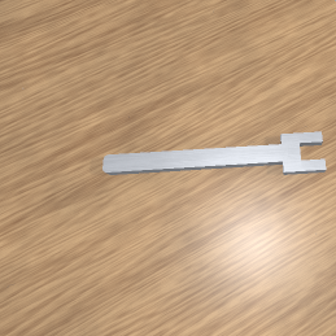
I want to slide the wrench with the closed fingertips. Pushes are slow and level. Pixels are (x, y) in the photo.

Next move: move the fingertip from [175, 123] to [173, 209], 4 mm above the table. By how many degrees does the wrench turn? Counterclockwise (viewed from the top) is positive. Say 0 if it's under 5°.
33
